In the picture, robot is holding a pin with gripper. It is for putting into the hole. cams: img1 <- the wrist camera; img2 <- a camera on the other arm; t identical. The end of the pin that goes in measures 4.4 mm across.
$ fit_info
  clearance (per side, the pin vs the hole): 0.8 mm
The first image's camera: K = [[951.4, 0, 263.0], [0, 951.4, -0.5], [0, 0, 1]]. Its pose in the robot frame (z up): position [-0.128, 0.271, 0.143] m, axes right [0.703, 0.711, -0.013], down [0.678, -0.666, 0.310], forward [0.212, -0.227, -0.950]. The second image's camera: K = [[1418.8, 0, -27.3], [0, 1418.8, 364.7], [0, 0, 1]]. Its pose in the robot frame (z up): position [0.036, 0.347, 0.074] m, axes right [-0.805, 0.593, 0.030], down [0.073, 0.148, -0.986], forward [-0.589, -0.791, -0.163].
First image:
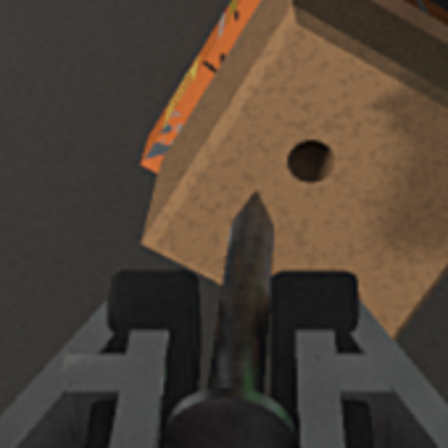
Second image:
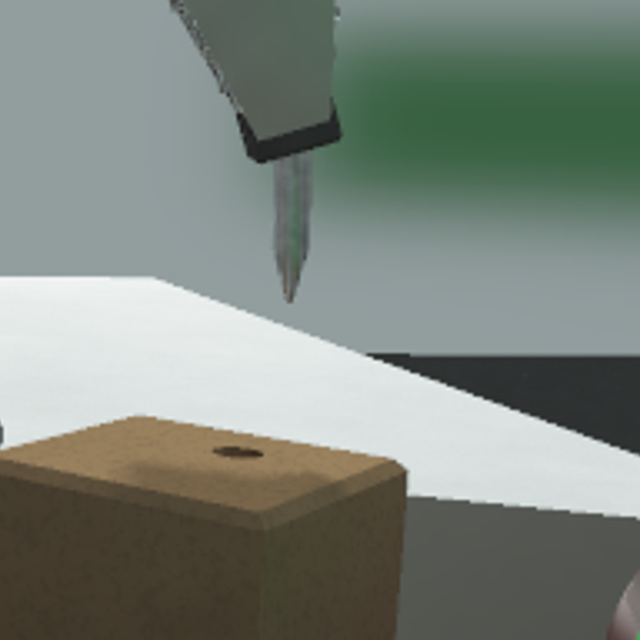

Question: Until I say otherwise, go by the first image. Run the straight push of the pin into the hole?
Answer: Not yet. Swing the pin's tail end 2 deg to the right and 2 deg nearer to the camera, pivoting on its tip. Shift the pin 6.3 mm to the right and 5.4 mm further from the camera. Then slide it straight in.
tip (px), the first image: (256, 193)
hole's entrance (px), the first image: (311, 161)
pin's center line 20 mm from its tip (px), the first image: (243, 320)
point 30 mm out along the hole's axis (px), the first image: (322, 313)
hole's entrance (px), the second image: (237, 452)
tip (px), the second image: (289, 302)
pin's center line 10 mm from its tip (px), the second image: (291, 218)
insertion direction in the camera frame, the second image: [-0.03, 0.99, 0.16]
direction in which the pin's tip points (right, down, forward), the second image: [0.00, 0.99, 0.12]
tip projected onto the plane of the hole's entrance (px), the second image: (280, 443)
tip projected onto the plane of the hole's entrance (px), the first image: (258, 122)
